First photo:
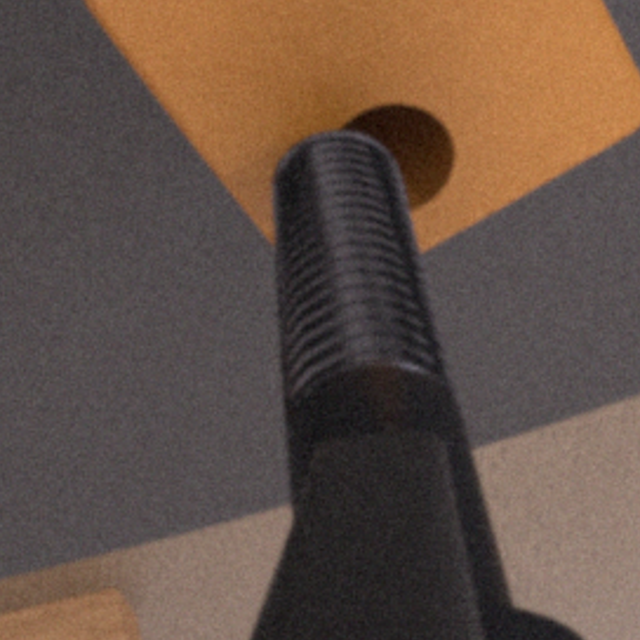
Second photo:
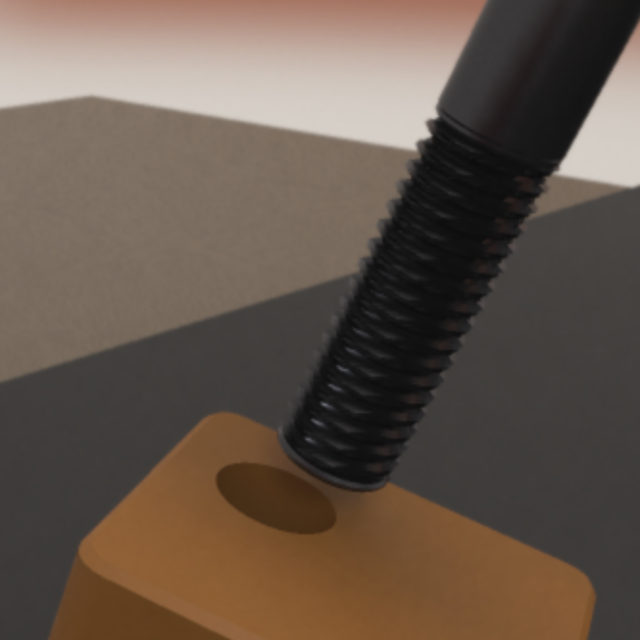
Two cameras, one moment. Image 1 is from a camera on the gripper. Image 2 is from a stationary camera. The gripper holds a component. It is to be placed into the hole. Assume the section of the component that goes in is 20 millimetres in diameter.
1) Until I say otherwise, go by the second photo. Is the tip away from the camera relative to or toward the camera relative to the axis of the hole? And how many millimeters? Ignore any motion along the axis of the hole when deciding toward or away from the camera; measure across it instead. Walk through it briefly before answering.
The second photo: tip at (331, 458), hole at (276, 497)
The first photo: tip at (336, 186), hole at (391, 161)
Let g be the gap along the axis, d the offset away from the second photo's camera, and s the offset to the right in the second photo
s ≈ 5.7 mm
In the second photo it looks 9.0 mm out along the axis: 0.89 g + 0.45 d - 0.01 s = 9.0
In the first photo it looks -8.9 mm across the axis (right is positive): -0.93 d - 0.38 s = -8.9
Solving: g = 6.5 mm, d = 7.2 mm
So: 7.2 mm away
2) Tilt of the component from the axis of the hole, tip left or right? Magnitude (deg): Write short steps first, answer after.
Tip at (331, 458)
50 mm back along its center line: (477, 174)
If it were straight, that would be at (455, 164)
The difference has a component of 24.3 px right
At about 7.08 px/mm, that's 24.3 / 7.08 = 3.4 mm
Its back end leans asin(3.4 / 50) = 4° that way, so its tip points left
So: 4° left
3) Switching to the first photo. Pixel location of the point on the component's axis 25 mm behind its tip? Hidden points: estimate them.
(350, 276)
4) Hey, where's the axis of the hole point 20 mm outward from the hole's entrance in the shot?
(412, 232)
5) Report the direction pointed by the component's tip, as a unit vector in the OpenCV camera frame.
[-0.19, -0.42, 0.89]
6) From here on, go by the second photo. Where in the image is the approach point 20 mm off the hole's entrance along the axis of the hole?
(320, 388)
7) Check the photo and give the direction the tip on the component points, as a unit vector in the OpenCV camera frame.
[-0.34, 0.79, 0.51]
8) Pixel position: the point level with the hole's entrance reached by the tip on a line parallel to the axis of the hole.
(317, 491)
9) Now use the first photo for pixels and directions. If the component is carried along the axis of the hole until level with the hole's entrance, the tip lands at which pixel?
(332, 164)
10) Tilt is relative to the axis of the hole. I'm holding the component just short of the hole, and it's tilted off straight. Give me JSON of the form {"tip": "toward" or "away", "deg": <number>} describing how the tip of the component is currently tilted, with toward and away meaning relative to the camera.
{"tip": "away", "deg": 4}
